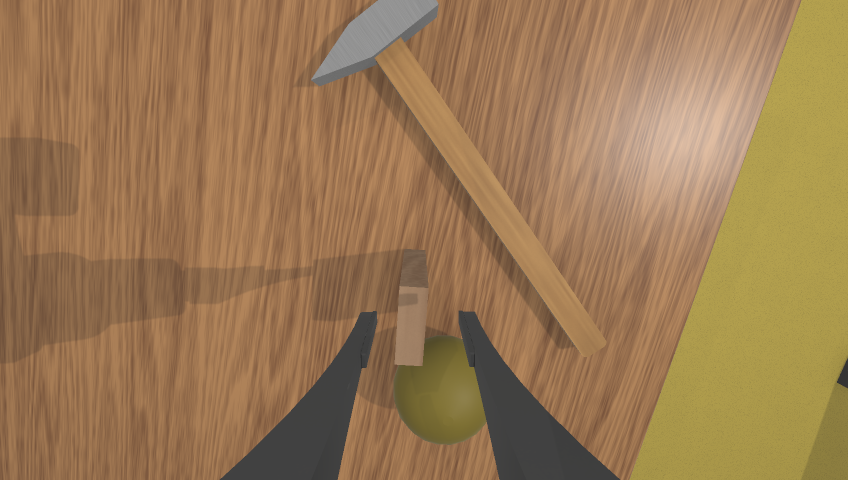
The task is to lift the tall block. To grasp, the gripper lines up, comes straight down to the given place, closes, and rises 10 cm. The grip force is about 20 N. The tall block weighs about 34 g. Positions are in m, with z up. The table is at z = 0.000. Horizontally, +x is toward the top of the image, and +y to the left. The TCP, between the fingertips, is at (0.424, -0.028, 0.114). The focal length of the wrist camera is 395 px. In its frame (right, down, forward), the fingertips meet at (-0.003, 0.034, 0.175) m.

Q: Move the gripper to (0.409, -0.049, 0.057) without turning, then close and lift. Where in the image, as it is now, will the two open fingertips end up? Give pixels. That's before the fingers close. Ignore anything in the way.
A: (423, 301) and (483, 300)

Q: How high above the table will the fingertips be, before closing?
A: 0.057 m

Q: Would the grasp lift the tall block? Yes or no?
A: No
